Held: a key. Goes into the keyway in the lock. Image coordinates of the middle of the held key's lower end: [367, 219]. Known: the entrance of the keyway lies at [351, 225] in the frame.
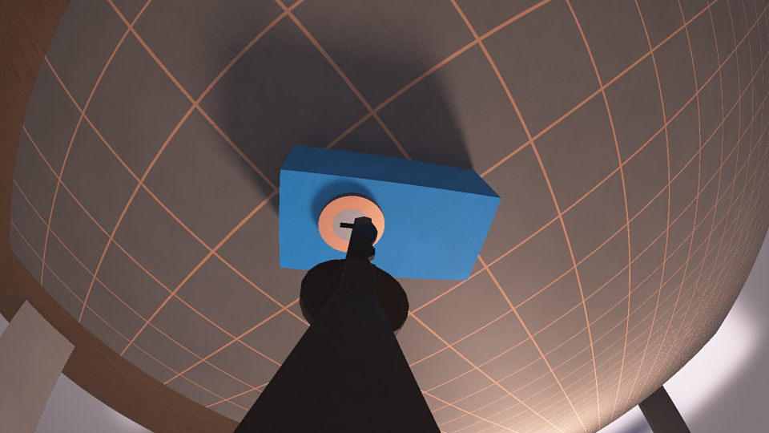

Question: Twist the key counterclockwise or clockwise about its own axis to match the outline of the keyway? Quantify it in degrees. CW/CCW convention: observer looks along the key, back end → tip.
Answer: 5° counterclockwise
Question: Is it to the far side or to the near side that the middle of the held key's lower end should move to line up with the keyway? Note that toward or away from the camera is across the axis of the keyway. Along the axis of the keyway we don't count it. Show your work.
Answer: Tip at [367, 219], keyway at [351, 225]
Gap along the axis ≈ 5.9 mm
Pushed straight in, it lands at [366, 211]
Its miss has a component of 13.3 px to the near side
Scale that way ≈ 2.24 px/mm
Offset = 13.3 / 2.24 = 5.9 mm
Answer: Far side
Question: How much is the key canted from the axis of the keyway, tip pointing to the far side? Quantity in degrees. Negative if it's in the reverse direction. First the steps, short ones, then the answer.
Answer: Tip at [367, 219]
20 mm back along its center line: [362, 251]
If it were straight, that would be at [371, 252]
The difference has a component of 2.0 px to the near side
At about 2.61 px/mm, that's 2.0 / 2.61 = 0.8 mm
Its back end leans asin(0.8 / 20) = 2° that way, so its tip points to the far side
Answer: +2
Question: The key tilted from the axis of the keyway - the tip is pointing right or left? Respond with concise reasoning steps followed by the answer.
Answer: Tip at [367, 219]
20 mm back along its center line: [362, 251]
If it were straight, that would be at [371, 252]
The difference has a component of 9.0 px left
At about 3.27 px/mm, that's 9.0 / 3.27 = 2.8 mm
Its back end leans asin(2.8 / 20) = 8° that way, so its tip points right
Answer: Right
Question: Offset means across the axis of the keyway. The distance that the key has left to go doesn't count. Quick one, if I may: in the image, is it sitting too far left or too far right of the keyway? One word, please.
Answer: right
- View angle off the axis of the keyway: 32°
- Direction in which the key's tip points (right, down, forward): [0.03, -0.47, 0.88]
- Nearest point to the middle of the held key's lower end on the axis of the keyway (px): [351, 234]
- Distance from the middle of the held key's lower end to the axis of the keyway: 8.4 mm
